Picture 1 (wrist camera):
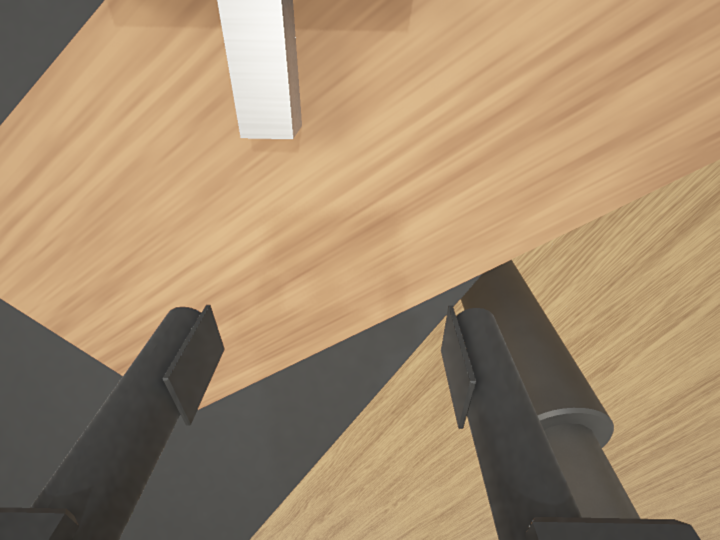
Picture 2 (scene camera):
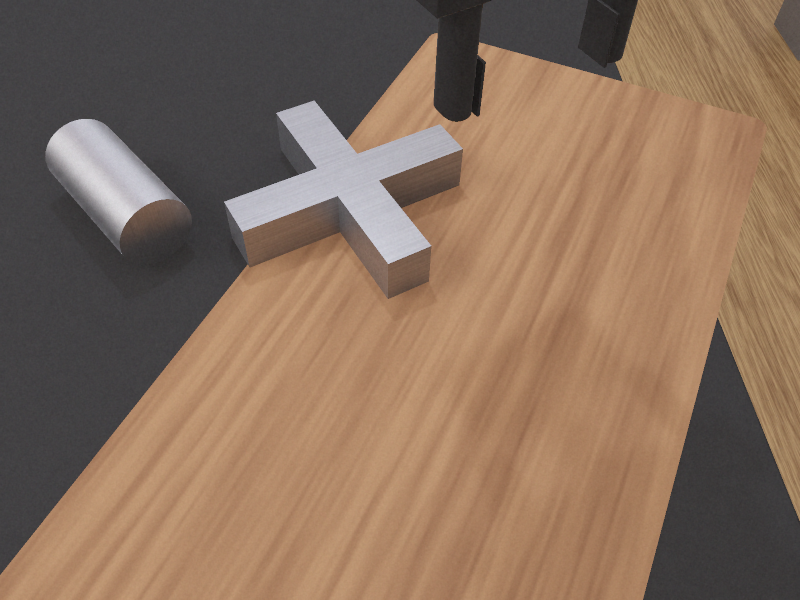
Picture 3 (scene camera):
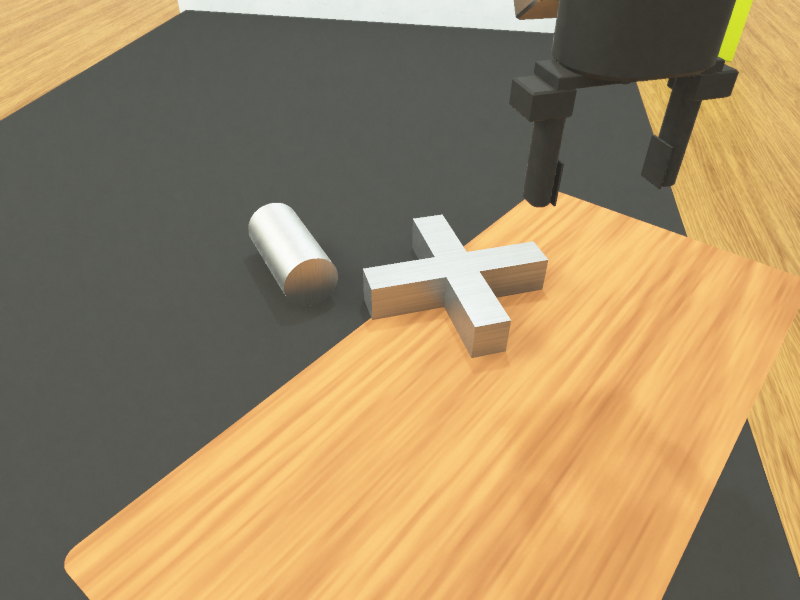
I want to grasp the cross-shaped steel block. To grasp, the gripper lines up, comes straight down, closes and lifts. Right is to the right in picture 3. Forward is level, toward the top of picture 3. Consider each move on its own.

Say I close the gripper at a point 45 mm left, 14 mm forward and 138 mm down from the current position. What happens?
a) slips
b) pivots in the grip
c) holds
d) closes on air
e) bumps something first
e

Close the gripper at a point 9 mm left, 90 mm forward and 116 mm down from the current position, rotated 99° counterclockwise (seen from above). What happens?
It swings in the fingers, since they grip too far from its center of mass.

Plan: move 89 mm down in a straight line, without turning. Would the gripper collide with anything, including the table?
No.

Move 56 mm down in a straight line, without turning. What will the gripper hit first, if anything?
Nothing
